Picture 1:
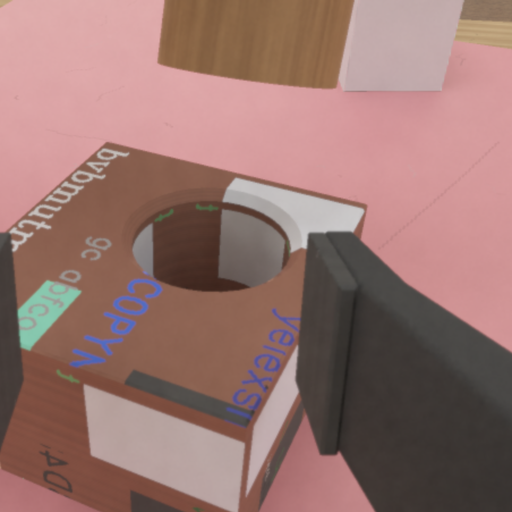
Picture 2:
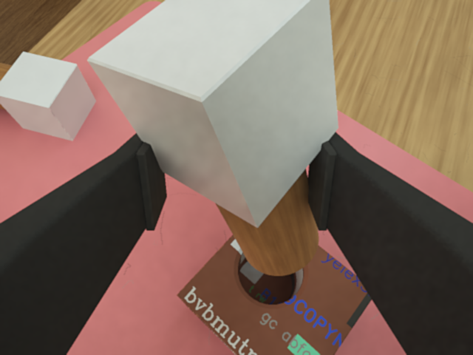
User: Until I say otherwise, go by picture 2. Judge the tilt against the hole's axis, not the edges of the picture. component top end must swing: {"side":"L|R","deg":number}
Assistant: {"side":"R","deg":16}
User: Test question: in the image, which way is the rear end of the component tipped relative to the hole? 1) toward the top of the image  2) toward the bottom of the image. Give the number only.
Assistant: 1
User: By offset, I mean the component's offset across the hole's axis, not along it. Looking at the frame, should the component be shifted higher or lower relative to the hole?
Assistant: Lower
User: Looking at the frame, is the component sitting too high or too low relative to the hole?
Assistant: Too high
